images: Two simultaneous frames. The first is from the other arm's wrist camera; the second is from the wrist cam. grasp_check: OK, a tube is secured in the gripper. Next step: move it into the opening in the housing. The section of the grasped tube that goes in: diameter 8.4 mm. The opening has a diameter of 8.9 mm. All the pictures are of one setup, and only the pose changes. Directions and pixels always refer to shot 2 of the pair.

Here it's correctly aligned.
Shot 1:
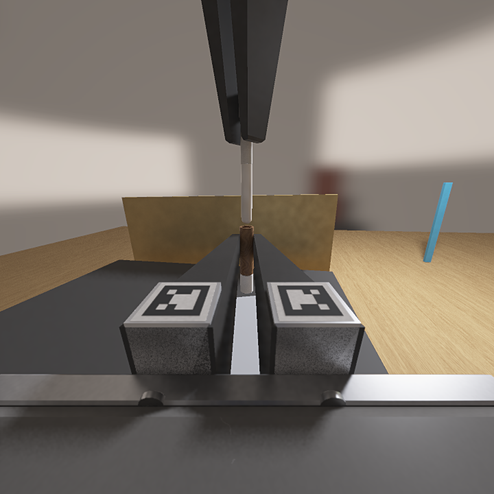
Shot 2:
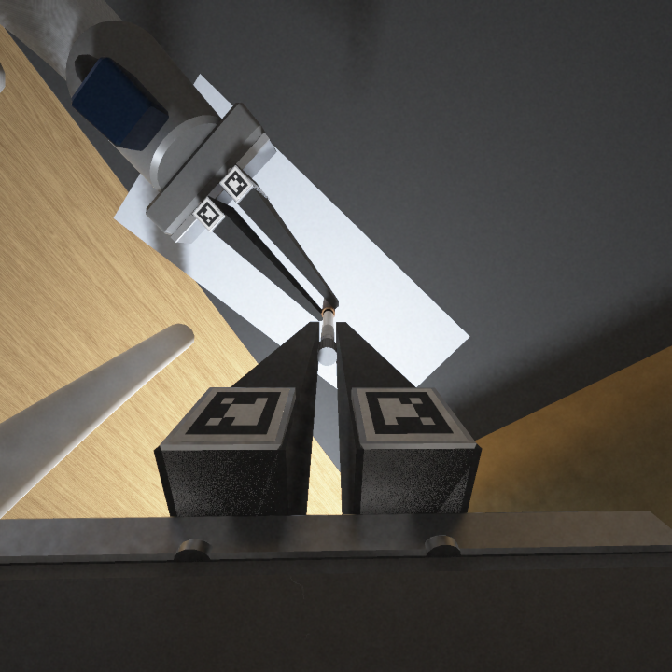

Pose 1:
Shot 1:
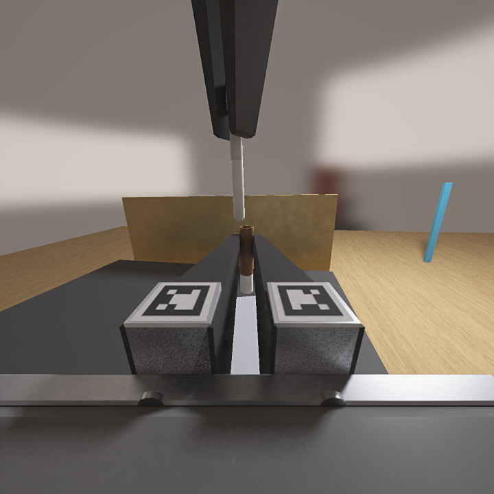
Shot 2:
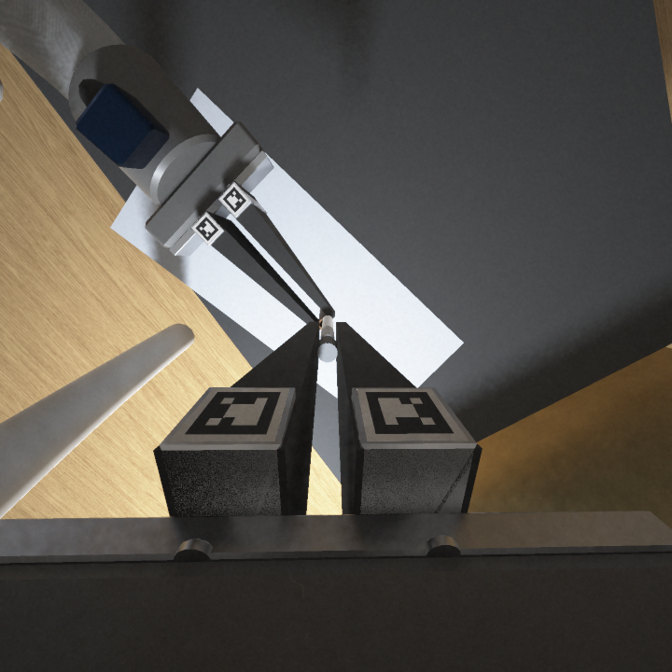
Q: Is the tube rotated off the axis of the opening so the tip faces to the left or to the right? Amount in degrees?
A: 0 deg

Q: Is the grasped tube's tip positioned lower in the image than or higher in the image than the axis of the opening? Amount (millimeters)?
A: higher, 5.8 mm

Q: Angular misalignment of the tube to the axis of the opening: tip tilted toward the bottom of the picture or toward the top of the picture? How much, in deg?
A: down, 3 deg

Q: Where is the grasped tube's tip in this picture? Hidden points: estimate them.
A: (327, 319)

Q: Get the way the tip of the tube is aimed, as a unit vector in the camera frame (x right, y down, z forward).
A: [-0.03, -0.25, 0.97]
